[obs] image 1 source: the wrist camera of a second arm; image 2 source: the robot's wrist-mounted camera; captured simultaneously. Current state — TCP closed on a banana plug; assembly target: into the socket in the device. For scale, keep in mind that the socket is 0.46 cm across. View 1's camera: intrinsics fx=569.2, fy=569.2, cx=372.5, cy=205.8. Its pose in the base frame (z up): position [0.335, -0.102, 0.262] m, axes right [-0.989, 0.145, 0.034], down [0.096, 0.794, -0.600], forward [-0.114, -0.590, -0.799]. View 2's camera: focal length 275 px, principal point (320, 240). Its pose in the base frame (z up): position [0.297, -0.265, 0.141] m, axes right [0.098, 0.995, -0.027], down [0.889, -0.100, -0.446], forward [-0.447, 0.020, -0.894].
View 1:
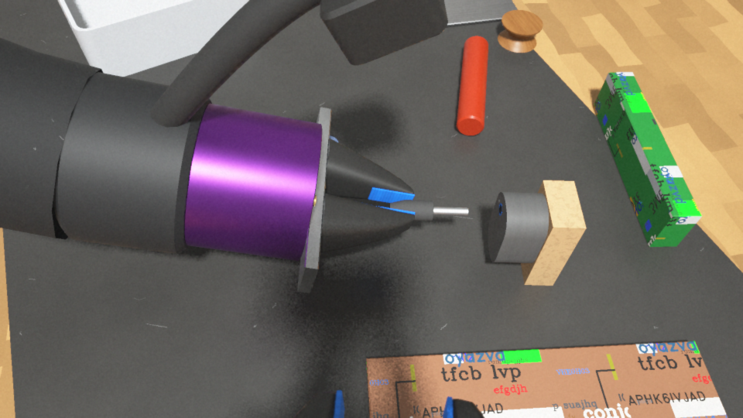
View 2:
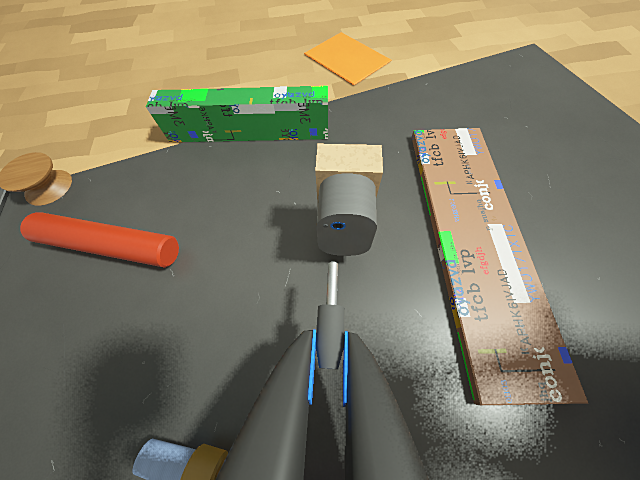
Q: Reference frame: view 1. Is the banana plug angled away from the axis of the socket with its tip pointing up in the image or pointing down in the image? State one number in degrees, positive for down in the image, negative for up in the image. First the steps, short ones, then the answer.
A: Tip at (468, 211)
30 mm back along its center line: (407, 210)
If it were straight, that would be at (407, 209)
The difference has a component of 0.1 px down in the image
At about 2.04 px/mm, that's 0.1 / 2.04 = 0.0 mm
Its back end leans asin(0.0 / 30) = 0° that way
Answer: 0

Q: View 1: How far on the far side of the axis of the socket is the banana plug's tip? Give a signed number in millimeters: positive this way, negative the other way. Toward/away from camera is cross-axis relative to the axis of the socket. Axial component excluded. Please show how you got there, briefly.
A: View 1: tip at (468, 211), socket at (500, 209)
View 2: tip at (333, 262), socket at (338, 226)
Let g be the gap along the axis, d the offset away from view 1's camera, and s the offset downward in view 1
s ≈ 1.6 mm
In view 1 it looks 15.2 mm out along the axis: 0.97 g + 0.24 d = 15.2
In view 2 it looks -1.4 mm across the axis (right is positive): -0.61 d + 0.79 s = -1.4
Solving: g = 14.6 mm, d = 4.4 mm
Answer: +4.4

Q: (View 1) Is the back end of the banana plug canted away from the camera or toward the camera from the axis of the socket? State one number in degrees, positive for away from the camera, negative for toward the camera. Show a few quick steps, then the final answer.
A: If it were straight, the banana plug would be seen about 79° from end-on
It's seen about 80° from end-on
Its back end leans 80 - 79 = 1° away from the camera, so its tip points toward the camera
Answer: +1
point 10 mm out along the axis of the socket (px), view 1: (479, 208)
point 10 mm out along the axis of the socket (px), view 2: (337, 247)
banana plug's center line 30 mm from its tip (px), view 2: (329, 341)
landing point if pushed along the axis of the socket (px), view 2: (334, 231)
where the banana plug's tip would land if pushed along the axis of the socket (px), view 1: (498, 212)
